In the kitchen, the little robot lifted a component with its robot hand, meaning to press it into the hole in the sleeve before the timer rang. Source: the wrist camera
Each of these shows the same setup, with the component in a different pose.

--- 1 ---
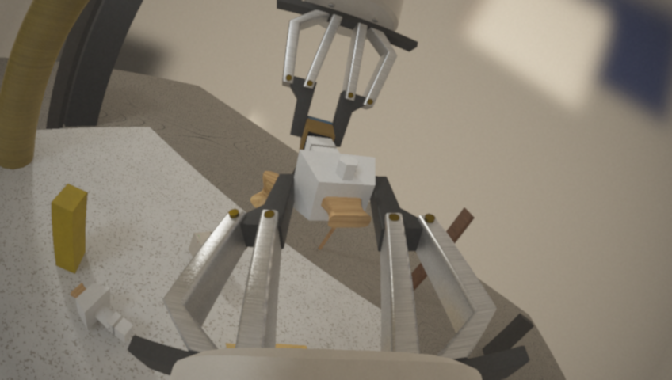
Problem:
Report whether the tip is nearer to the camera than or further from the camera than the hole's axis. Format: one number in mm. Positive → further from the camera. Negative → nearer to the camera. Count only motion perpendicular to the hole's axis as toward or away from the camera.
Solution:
0.0
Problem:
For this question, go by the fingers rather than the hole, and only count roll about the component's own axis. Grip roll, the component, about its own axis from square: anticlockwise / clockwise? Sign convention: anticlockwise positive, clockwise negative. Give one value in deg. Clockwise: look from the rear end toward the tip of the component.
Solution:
-13
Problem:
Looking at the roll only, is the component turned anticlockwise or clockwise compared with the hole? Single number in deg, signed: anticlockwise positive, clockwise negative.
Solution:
4
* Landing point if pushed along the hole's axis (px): (316, 144)
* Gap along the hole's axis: 4.3 mm

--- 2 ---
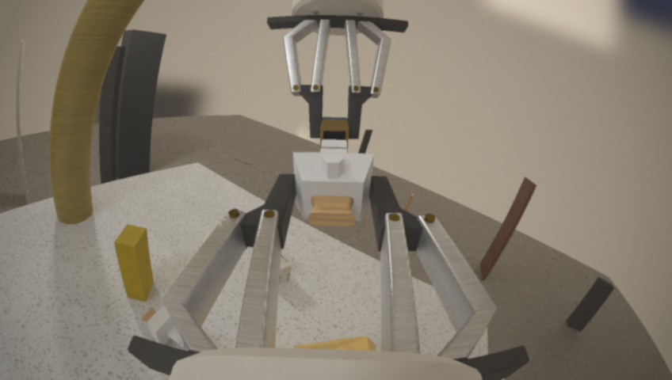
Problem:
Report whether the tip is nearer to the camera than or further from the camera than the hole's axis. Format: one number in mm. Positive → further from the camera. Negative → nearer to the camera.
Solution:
0.0
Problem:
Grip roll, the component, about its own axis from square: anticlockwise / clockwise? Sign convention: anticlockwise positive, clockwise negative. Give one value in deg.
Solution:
0
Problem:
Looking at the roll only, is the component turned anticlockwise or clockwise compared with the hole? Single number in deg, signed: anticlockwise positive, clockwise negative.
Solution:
0
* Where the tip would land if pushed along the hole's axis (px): (334, 141)
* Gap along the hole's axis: 15.5 mm

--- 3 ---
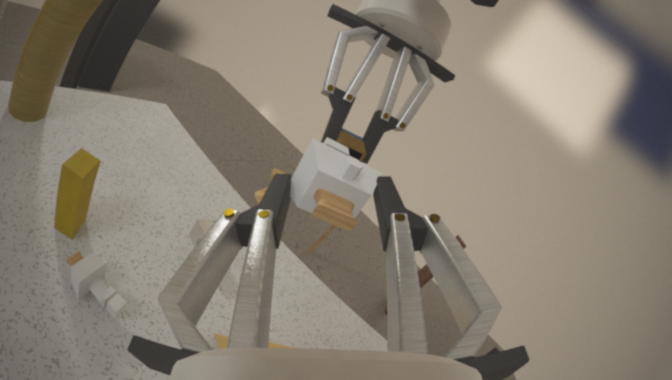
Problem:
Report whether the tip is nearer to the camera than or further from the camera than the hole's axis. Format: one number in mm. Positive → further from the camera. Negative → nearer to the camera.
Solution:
-6.6
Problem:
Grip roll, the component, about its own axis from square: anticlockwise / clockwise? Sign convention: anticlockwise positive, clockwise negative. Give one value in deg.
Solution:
-28
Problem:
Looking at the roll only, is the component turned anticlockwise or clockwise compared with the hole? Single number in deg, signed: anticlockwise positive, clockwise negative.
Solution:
-2
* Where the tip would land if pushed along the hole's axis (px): (331, 149)
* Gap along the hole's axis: 3.2 mm

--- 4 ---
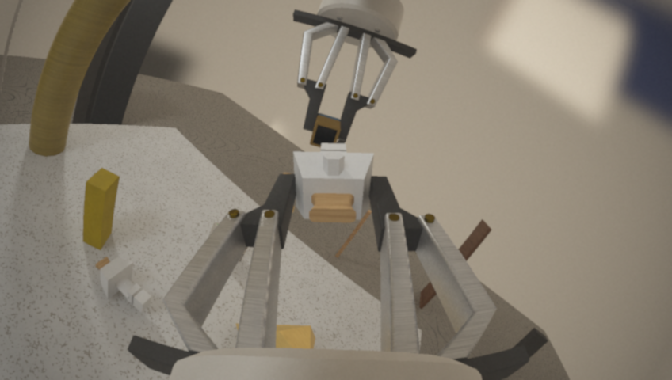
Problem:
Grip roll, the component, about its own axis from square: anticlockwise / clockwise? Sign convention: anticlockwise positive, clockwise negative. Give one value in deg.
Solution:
0
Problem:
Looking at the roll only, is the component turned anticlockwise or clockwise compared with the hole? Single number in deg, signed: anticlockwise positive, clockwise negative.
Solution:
16
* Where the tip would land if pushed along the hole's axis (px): (333, 136)
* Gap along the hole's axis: 33.5 mm

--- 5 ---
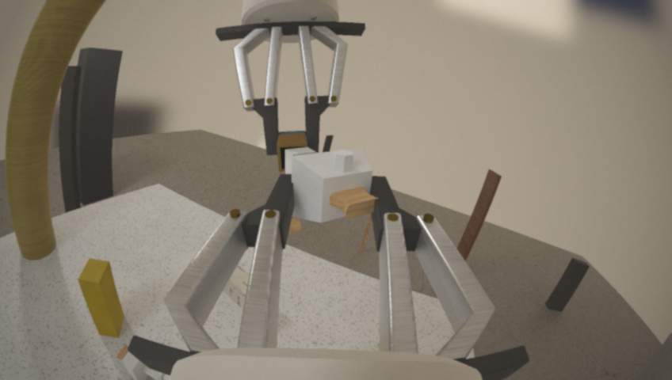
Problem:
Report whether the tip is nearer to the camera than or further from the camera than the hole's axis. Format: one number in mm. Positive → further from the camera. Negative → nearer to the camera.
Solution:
-0.5
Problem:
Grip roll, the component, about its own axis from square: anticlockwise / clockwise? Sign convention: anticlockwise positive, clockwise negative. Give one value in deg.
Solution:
-3
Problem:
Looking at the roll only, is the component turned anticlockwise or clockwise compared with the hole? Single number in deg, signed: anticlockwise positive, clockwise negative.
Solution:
-5
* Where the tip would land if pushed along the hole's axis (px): (295, 157)
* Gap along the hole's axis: 3.9 mm

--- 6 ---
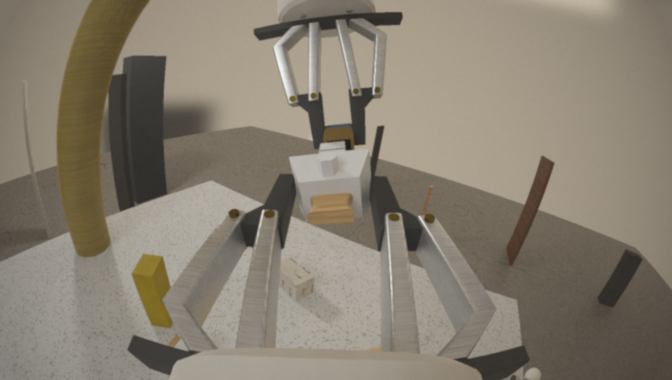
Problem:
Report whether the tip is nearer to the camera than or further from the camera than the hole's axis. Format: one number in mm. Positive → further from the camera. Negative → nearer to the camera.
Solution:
0.6
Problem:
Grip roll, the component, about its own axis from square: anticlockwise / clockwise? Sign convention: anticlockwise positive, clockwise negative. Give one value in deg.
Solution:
8
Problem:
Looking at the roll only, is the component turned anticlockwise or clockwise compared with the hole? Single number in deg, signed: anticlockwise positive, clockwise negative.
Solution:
0
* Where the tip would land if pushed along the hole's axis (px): (333, 151)
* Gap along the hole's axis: 1.8 mm
